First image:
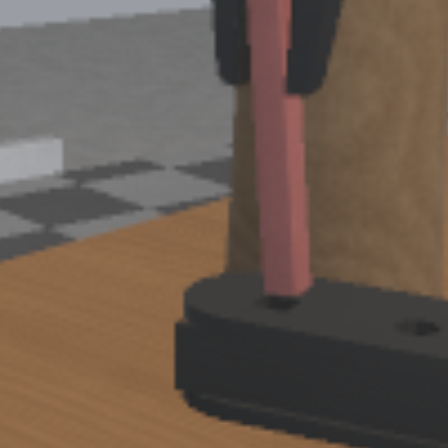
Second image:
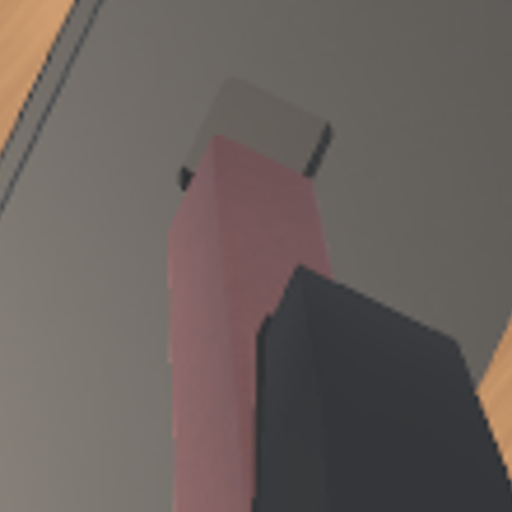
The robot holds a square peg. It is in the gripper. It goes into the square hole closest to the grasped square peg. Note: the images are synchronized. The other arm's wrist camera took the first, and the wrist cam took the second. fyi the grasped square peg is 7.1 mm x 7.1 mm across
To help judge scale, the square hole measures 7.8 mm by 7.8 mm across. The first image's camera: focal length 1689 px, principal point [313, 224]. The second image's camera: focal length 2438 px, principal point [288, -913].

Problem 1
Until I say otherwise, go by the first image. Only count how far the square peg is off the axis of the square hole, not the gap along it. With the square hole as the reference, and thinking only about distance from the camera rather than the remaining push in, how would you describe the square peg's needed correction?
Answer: Further from the camera
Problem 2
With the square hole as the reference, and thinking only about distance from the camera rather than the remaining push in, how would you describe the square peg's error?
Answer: Closer to the camera than the target
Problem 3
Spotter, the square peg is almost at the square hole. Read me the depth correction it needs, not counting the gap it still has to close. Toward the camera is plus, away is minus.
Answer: -0.9 mm
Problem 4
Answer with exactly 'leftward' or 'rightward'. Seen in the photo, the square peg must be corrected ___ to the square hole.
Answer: leftward
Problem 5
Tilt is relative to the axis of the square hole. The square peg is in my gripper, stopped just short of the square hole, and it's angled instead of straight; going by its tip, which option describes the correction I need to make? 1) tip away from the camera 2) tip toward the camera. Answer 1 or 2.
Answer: 1
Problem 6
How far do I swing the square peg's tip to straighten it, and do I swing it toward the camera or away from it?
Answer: 2°, away from the camera
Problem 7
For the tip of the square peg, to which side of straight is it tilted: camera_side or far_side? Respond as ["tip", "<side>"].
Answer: ["tip", "camera_side"]
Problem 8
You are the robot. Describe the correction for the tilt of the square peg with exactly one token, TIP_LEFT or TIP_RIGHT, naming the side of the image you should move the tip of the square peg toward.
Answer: TIP_LEFT
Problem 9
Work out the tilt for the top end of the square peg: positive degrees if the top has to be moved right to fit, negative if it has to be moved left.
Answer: +5°
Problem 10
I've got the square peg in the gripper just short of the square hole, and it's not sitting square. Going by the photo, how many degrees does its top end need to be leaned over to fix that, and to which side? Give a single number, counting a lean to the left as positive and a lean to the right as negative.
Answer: -5°
